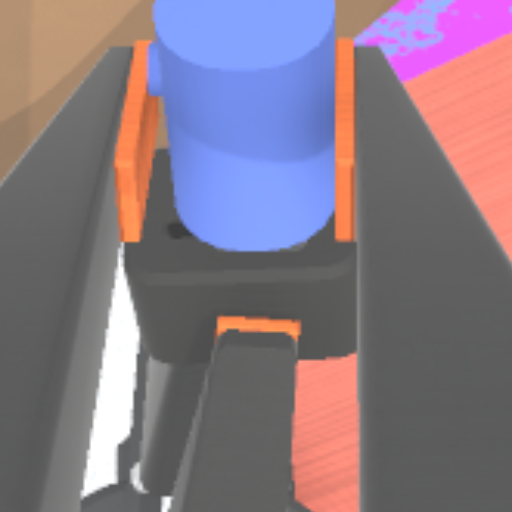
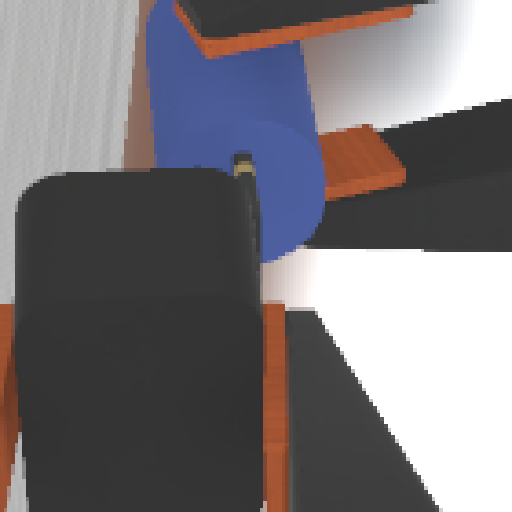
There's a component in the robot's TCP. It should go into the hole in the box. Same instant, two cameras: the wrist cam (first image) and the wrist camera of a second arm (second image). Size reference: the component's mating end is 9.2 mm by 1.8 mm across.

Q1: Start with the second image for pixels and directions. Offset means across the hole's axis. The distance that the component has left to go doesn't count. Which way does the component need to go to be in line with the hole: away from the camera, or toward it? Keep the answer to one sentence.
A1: It needs to go toward the camera.
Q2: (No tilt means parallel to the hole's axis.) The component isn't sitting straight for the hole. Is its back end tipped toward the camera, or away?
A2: Away
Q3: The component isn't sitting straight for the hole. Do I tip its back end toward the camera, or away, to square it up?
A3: Toward
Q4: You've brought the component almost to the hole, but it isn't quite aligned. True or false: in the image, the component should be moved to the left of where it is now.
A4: True
